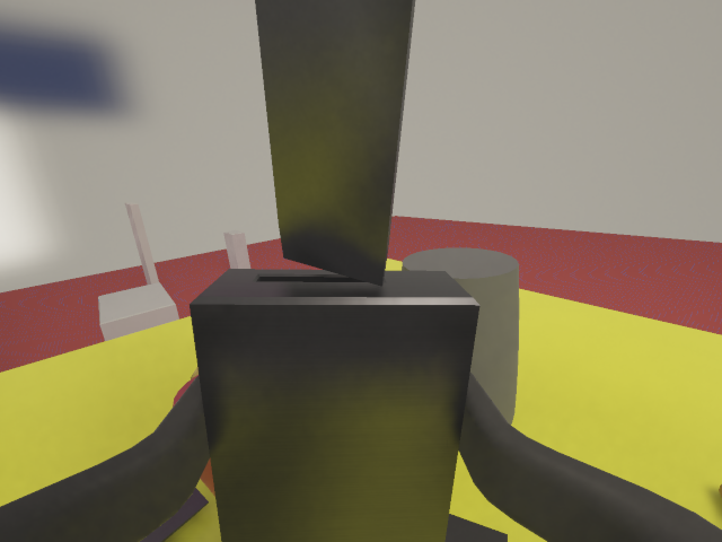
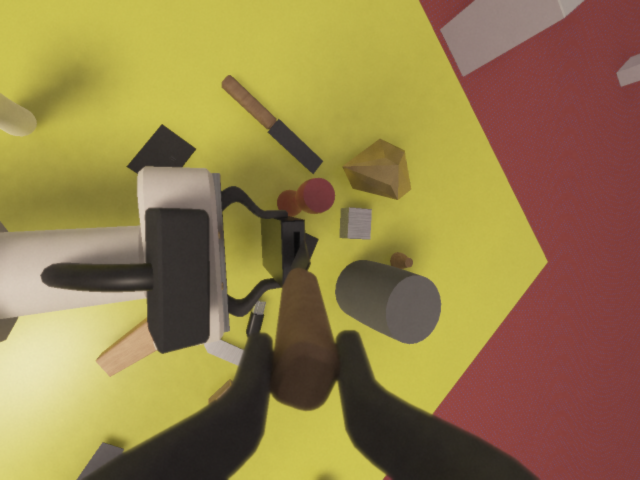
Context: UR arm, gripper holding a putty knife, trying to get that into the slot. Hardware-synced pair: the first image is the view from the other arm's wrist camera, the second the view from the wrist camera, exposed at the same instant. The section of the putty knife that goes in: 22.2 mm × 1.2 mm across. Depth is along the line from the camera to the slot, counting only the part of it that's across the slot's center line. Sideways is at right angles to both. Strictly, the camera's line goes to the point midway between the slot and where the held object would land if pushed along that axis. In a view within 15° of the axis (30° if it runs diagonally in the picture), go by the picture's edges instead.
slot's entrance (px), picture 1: (320, 278)
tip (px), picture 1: (331, 270)
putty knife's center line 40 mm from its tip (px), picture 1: (329, 16)
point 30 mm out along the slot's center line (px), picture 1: (319, 114)
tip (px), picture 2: (297, 252)
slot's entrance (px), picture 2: (297, 249)
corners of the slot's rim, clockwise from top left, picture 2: (294, 232), (299, 231), (300, 266), (294, 267)
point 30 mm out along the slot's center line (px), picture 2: (311, 257)
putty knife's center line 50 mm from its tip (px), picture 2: (298, 271)
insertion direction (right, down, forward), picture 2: [-0.37, -0.13, 0.92]
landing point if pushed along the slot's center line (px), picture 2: (296, 252)
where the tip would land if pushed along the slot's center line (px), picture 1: (330, 278)
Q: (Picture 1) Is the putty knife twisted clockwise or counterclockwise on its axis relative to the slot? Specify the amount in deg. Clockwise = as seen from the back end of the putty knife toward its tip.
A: clockwise, 26°
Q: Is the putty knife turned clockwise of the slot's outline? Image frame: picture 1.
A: Yes.
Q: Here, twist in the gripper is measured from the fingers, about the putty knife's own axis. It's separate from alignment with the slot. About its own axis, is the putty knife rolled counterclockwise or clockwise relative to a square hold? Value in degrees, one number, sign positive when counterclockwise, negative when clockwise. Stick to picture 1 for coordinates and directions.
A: -25
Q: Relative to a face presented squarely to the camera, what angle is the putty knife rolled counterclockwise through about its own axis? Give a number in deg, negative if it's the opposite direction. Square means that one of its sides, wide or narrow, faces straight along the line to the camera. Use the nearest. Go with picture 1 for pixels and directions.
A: -28
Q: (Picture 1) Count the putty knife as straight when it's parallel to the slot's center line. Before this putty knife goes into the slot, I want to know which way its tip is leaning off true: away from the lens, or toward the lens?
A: Away from the lens
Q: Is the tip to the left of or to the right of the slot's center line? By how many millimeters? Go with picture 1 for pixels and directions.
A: right, 2.0 mm
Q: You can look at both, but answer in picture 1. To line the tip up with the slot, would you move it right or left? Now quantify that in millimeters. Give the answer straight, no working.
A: left, 2.0 mm
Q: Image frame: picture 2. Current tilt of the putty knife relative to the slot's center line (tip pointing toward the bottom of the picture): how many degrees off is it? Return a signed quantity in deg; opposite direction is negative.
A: -9
